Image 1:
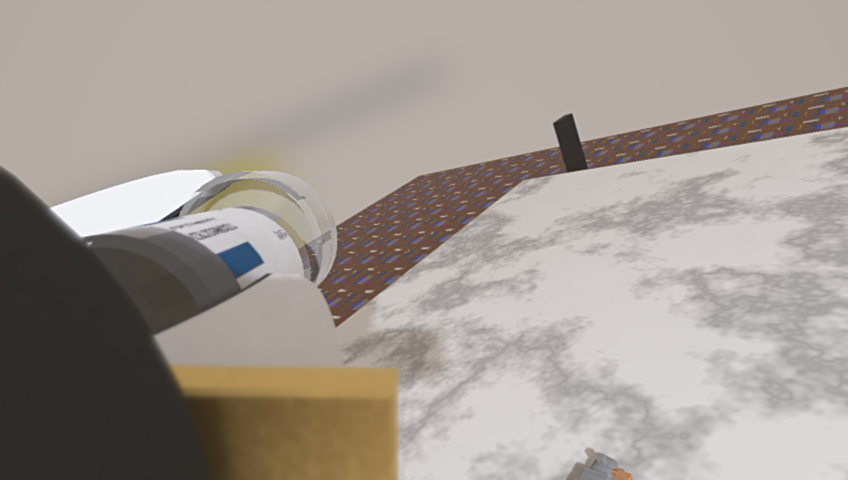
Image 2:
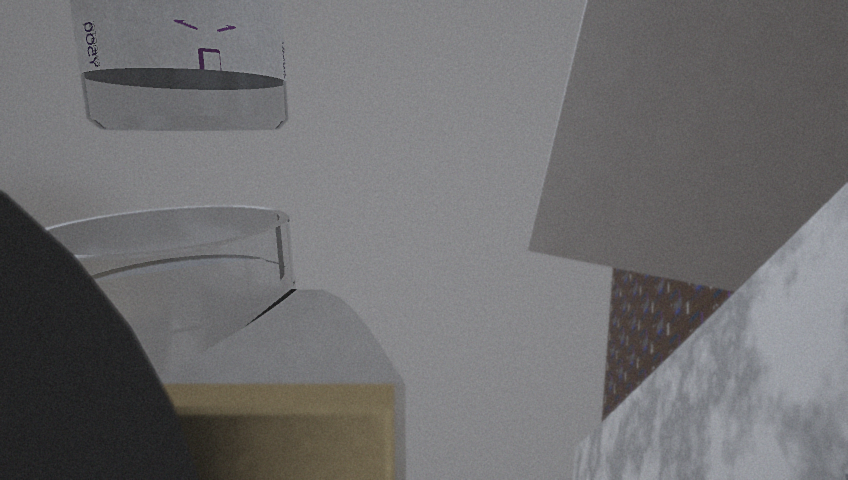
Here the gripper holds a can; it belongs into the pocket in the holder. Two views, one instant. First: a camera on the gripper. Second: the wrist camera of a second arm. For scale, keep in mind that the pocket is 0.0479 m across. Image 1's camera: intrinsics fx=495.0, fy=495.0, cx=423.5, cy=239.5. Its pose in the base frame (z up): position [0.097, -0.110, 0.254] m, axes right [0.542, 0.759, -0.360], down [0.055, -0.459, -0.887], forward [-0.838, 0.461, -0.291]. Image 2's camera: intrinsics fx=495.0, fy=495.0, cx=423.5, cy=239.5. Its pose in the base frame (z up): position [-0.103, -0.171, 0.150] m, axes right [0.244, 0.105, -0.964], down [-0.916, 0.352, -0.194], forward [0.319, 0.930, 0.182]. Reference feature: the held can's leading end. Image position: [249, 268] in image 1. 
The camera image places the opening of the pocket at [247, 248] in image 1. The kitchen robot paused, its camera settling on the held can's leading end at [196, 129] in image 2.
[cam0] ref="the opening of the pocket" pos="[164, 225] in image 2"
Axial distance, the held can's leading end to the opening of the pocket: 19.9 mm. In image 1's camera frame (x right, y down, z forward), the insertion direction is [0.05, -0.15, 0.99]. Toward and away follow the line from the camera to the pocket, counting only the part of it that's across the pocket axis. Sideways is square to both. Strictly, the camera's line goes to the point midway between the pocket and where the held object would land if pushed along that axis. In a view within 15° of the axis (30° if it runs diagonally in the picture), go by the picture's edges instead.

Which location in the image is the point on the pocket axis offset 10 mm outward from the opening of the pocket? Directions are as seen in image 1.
[235, 253]

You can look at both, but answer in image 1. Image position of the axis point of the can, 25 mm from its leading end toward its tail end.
[214, 288]

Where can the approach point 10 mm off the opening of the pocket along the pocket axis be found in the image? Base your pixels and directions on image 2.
[157, 178]

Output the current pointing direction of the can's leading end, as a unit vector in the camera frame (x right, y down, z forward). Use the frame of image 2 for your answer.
[0.01, 0.98, 0.20]

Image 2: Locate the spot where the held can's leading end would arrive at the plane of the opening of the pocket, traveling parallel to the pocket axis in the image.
[207, 219]

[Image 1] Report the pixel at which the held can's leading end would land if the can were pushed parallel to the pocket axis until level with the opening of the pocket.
[271, 256]

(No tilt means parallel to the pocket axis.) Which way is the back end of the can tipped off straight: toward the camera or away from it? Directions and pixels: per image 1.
The back end is tipped toward the camera.

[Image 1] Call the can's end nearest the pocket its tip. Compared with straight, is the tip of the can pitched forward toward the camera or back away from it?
The tip is pitched back away from the camera.

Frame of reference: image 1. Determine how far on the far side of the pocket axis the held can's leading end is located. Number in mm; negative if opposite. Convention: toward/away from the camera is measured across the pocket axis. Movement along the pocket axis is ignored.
-6.3

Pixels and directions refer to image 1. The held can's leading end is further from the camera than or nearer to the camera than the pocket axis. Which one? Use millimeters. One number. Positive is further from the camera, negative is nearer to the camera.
-6.3

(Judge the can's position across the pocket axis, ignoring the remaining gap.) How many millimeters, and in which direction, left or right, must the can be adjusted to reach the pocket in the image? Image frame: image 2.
8.7 mm, left

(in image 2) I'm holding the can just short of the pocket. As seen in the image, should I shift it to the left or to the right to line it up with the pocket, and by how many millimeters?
To the left, 8.7 mm
